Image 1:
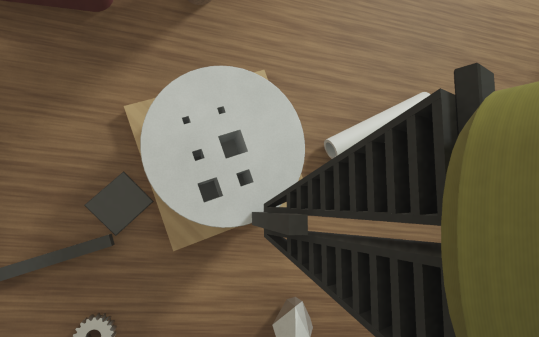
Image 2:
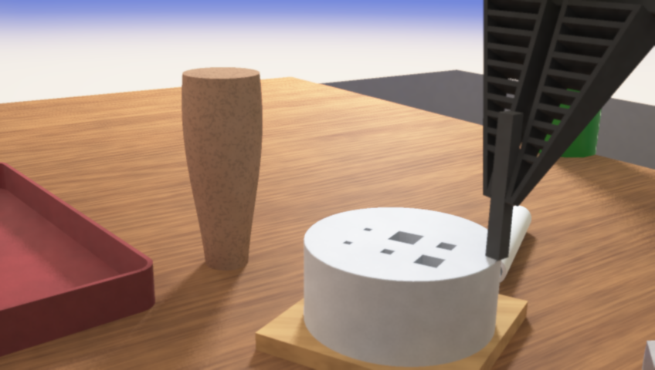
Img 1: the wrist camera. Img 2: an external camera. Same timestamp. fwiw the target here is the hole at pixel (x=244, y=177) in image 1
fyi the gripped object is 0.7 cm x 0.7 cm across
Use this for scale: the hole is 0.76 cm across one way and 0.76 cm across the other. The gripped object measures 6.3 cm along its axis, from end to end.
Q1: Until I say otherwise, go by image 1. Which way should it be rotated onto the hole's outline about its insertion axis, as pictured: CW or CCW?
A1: CCW
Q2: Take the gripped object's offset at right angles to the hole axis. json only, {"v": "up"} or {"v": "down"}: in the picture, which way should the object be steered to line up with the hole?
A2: {"v": "up"}
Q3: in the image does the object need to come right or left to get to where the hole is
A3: left
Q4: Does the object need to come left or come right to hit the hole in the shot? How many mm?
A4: Left, 7.4 mm
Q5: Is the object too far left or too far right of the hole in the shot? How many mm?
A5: Right, 7.4 mm
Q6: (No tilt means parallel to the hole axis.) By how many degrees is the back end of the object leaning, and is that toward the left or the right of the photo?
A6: 2°, toward the right.
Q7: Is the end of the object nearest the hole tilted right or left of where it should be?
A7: left
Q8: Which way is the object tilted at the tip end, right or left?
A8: Left
